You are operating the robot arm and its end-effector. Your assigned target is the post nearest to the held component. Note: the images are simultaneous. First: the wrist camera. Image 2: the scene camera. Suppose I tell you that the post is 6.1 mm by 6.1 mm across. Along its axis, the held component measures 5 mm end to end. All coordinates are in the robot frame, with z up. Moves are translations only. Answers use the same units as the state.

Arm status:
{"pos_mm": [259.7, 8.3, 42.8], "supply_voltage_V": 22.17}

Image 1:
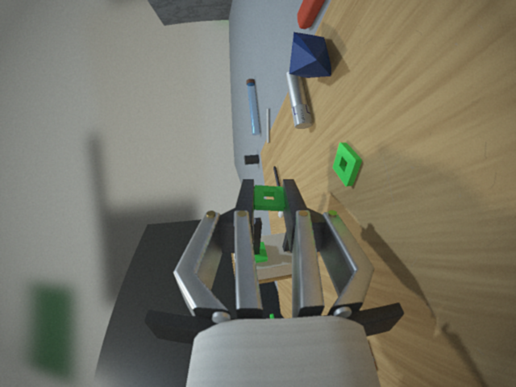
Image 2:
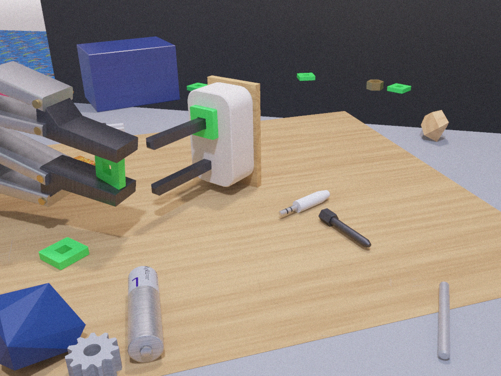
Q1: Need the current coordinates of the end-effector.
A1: [259.7, 8.3, 42.8]
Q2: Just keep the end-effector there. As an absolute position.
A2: [259.7, 8.3, 42.8]
